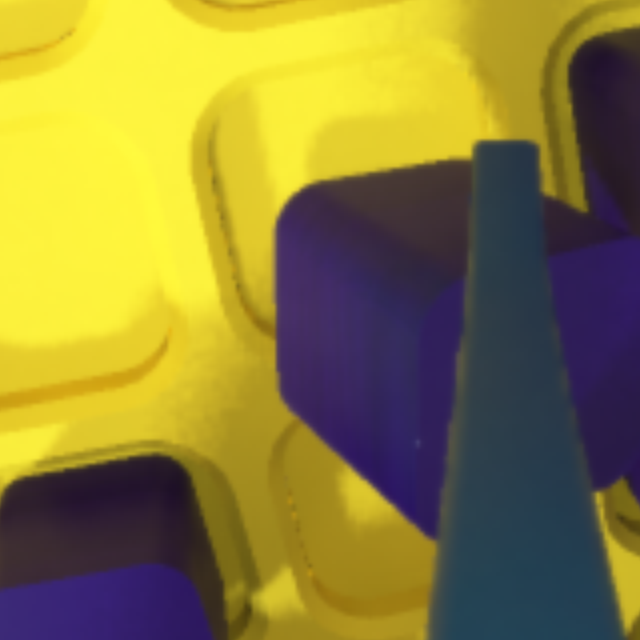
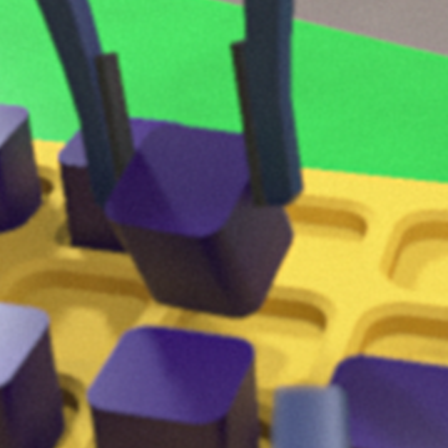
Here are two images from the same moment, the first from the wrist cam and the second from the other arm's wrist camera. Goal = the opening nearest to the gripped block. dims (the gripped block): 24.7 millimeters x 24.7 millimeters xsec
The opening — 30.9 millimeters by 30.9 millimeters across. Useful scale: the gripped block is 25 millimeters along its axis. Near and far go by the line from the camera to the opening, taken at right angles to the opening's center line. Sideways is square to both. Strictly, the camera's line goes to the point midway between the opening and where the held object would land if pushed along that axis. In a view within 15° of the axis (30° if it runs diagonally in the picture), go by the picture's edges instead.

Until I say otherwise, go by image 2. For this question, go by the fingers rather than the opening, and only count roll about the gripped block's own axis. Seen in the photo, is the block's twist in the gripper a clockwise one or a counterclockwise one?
It's a clockwise twist.
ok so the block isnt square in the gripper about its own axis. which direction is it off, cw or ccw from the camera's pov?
cw
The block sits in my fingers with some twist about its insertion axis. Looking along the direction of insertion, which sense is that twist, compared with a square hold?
Clockwise
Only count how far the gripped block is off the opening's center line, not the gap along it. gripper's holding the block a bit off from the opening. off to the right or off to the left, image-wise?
to the left
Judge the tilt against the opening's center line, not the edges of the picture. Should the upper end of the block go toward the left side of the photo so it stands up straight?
No
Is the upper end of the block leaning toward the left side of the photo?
Yes
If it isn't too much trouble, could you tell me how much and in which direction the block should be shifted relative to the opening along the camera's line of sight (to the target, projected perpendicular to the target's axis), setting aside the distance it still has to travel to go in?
1.6 mm toward the camera
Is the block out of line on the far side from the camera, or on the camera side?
On the far side from the camera, 1.6 mm.
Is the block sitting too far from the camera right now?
Yes
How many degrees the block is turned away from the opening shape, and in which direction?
10° clockwise
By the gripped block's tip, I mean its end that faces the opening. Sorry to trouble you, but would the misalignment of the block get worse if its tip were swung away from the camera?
Yes
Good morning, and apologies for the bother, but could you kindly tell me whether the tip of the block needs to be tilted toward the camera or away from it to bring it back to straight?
Toward
